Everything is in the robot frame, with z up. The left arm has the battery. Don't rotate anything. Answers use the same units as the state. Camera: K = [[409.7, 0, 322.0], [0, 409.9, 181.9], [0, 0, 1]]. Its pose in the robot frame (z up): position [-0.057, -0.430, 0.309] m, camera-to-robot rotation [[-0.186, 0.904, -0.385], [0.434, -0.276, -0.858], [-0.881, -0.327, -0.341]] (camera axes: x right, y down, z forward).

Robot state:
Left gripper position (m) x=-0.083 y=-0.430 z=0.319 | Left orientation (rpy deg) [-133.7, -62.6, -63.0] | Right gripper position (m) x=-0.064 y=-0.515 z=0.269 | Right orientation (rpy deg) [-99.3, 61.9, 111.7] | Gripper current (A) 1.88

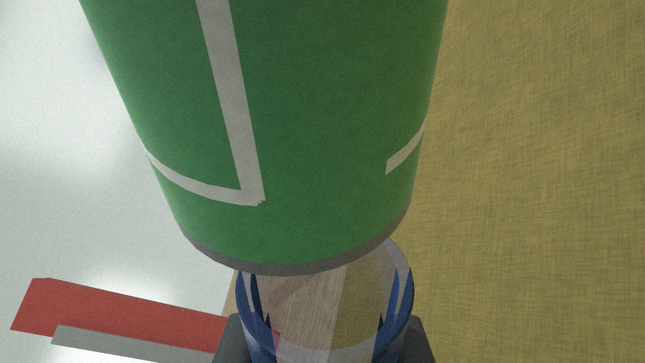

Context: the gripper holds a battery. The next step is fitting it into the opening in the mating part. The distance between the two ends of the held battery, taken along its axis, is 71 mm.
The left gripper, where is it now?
x=-0.083 y=-0.430 z=0.319
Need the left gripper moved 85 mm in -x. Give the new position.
x=-0.168 y=-0.430 z=0.319
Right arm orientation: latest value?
[-99.3, 61.9, 111.7]
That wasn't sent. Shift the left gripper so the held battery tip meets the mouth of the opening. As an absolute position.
x=-0.080 y=-0.455 z=0.303
